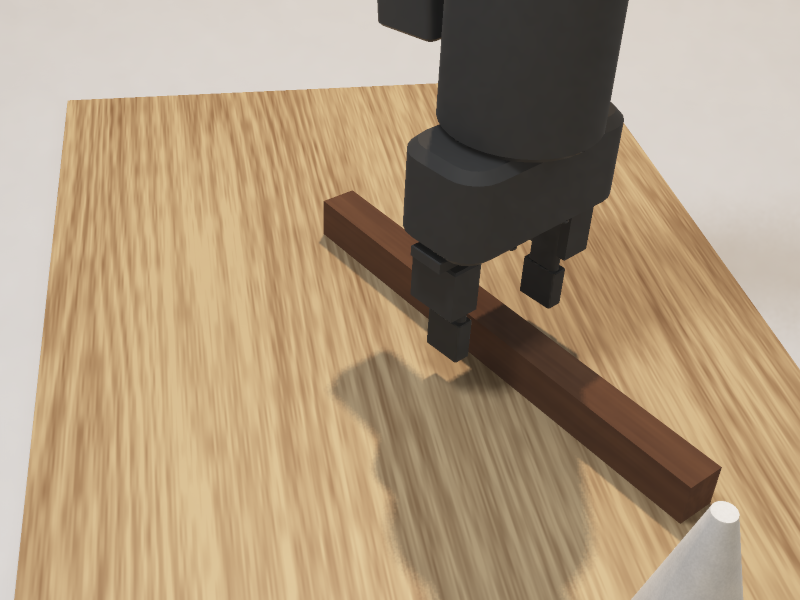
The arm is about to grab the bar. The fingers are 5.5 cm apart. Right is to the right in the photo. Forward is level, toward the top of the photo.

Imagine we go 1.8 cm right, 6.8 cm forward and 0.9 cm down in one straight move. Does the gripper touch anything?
Yes
